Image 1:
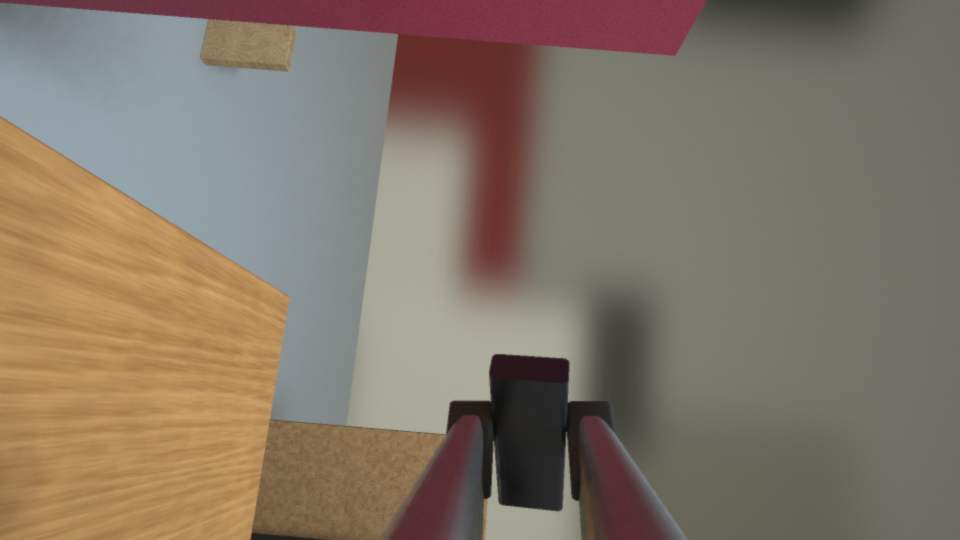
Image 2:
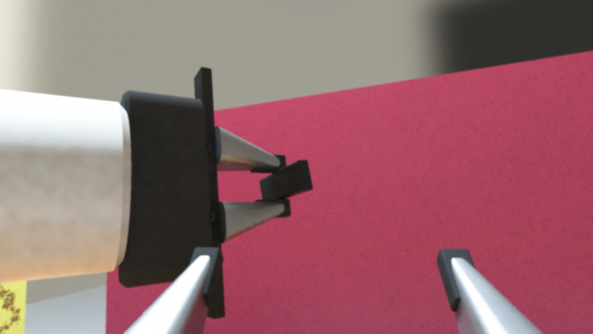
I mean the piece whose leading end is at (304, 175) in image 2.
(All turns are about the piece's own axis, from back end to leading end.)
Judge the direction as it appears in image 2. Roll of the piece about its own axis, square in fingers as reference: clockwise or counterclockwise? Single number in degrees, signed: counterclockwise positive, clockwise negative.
5
